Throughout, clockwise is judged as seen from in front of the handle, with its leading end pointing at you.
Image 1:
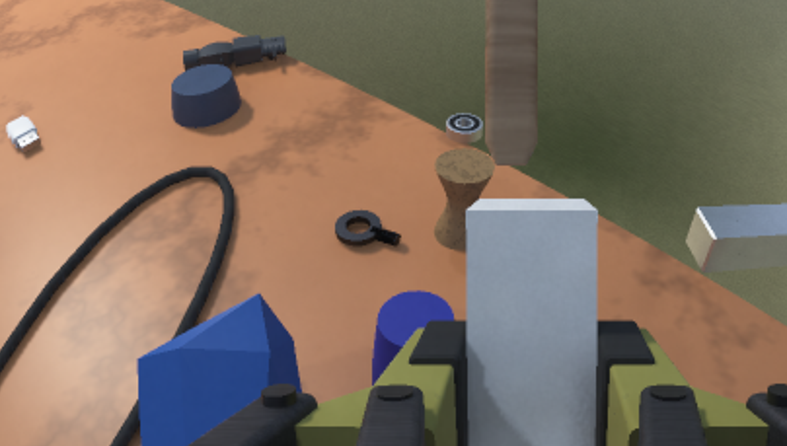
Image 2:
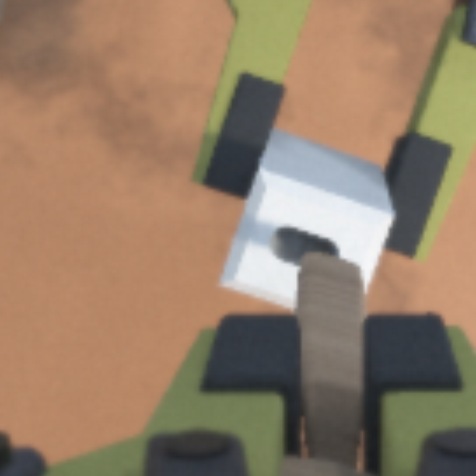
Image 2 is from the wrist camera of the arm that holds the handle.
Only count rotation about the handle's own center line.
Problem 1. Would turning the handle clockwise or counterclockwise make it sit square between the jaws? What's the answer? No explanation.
Clockwise
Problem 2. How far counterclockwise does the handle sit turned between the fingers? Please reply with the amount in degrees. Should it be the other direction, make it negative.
15.9
